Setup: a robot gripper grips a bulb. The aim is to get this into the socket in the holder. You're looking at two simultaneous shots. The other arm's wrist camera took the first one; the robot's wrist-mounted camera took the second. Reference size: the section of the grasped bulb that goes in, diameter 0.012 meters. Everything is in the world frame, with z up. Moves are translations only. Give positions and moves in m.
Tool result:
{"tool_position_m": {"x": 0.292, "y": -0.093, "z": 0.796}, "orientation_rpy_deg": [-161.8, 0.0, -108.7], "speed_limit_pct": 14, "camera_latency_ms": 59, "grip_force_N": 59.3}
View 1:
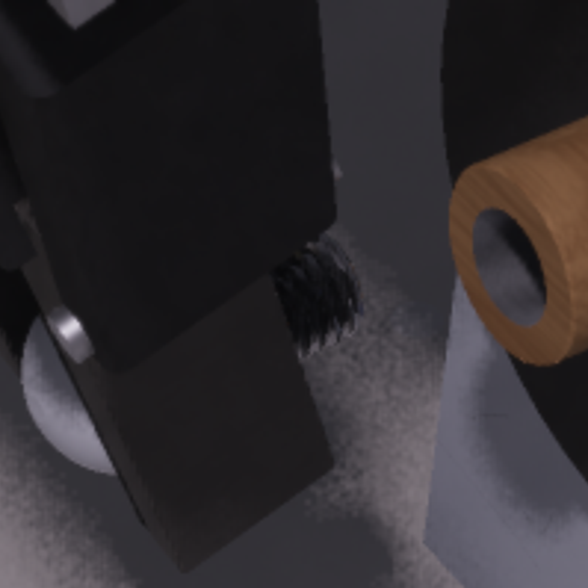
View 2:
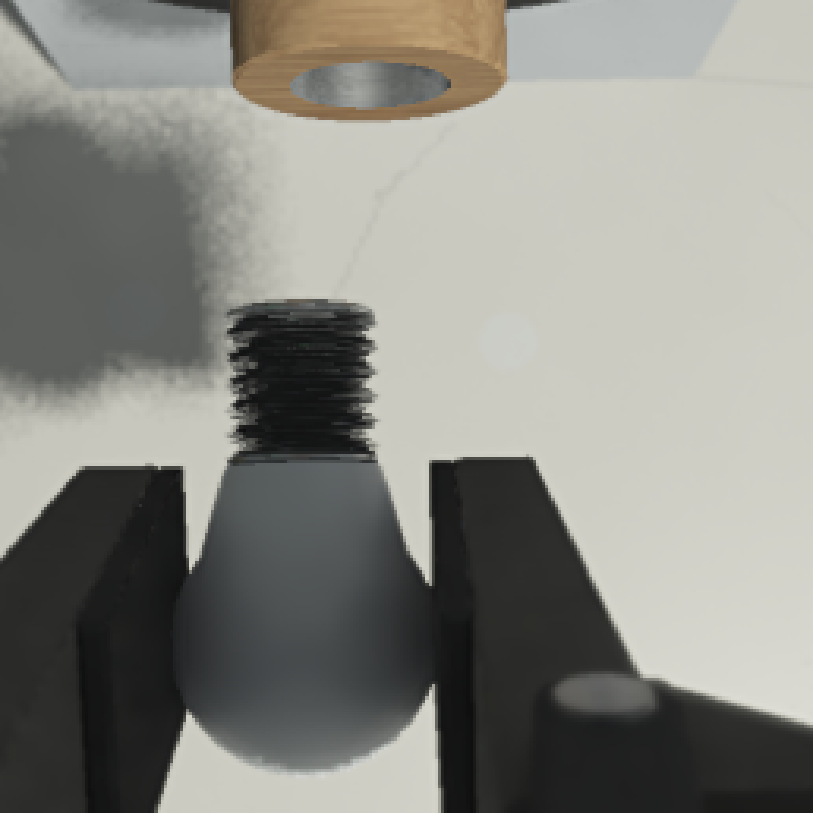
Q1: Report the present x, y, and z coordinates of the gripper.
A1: {"x": 0.292, "y": -0.093, "z": 0.796}
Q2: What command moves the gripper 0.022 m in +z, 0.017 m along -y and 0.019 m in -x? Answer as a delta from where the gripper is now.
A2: {"x": -0.019, "y": -0.017, "z": 0.022}
